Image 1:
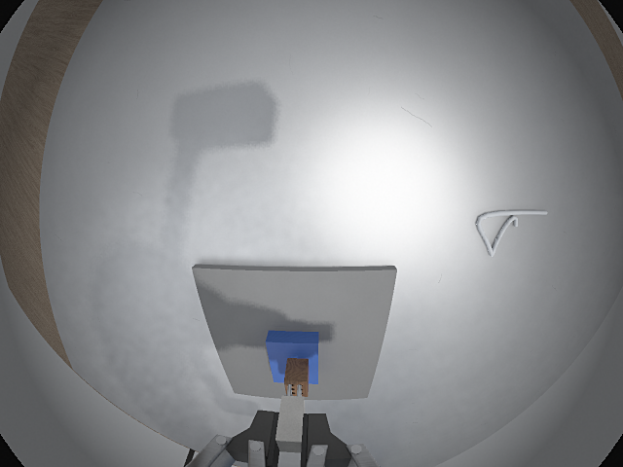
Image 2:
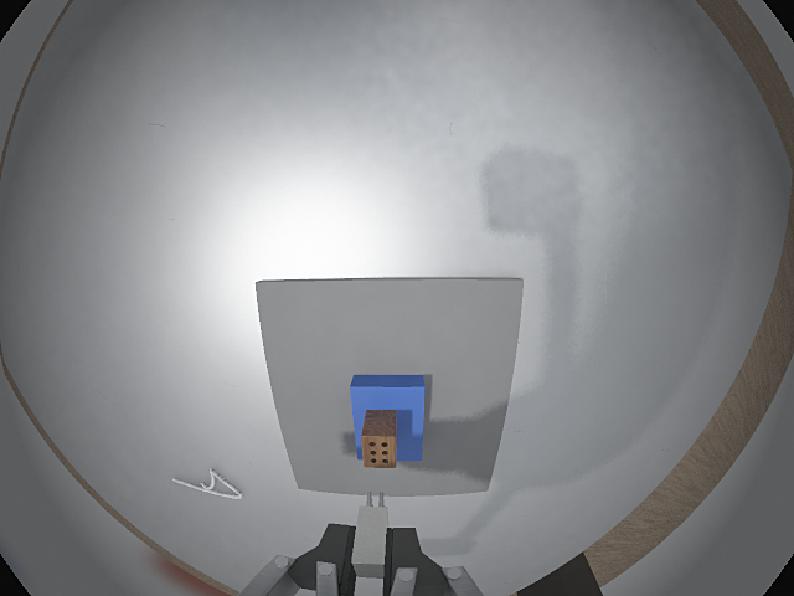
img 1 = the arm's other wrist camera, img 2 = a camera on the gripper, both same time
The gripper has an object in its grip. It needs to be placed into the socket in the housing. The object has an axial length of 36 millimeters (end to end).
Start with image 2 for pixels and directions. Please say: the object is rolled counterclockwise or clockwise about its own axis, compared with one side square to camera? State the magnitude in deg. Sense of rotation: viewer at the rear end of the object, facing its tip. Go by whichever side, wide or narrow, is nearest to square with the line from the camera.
Counterclockwise, 6°
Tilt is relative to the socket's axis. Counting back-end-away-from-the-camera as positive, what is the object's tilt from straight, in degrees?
3 degrees
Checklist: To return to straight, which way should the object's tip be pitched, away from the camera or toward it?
The tip should be pitched 3° away from the camera.
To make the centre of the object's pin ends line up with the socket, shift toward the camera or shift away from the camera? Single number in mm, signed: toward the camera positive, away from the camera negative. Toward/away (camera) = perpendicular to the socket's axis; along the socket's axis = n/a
18
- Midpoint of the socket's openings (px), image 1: (296, 389)
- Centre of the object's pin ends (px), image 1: (295, 390)
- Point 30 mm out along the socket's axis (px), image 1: (292, 430)
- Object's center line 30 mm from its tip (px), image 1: (290, 437)
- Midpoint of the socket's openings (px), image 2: (378, 453)
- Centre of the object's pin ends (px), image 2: (376, 499)
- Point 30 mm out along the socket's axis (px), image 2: (373, 508)
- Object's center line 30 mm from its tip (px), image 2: (370, 559)
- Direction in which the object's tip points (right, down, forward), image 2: [0.02, -0.28, 0.96]
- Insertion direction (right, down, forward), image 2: [0.02, -0.23, 0.97]
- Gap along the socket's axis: 12 mm
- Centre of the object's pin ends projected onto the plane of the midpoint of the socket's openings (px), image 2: (378, 480)
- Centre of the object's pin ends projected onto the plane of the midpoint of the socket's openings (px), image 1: (296, 374)
